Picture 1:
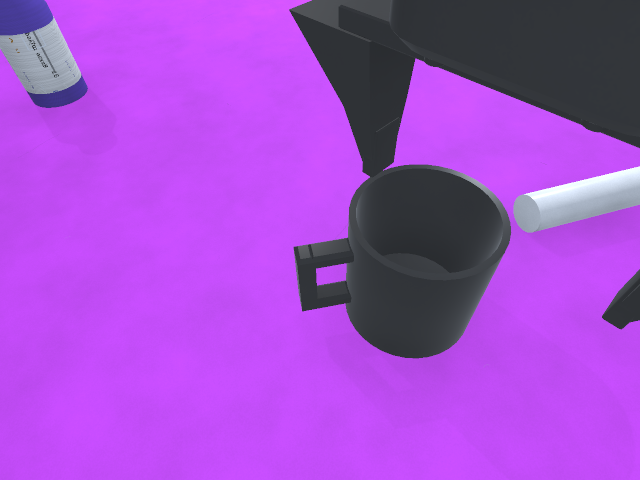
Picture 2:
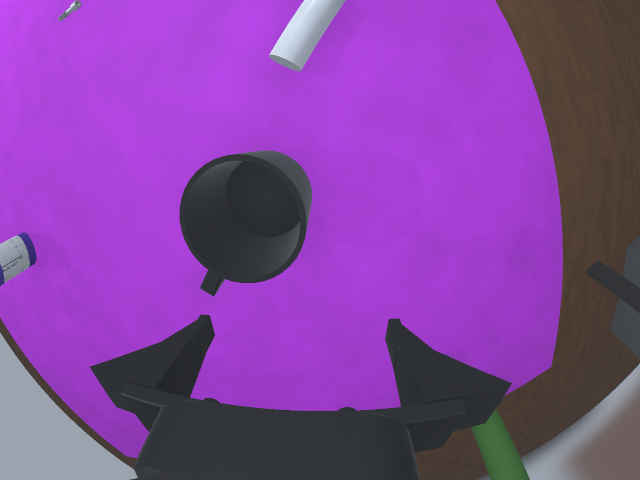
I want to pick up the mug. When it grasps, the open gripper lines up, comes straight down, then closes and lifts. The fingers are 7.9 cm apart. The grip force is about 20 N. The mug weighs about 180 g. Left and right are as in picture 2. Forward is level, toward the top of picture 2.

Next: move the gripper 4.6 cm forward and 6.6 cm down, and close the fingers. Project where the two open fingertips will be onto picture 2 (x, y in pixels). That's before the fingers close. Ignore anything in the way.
(240, 196) and (370, 195)

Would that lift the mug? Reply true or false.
true

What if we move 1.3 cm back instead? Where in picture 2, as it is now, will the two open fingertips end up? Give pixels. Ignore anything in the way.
(218, 345) and (382, 350)

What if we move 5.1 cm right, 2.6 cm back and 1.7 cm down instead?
(323, 348) and (457, 339)
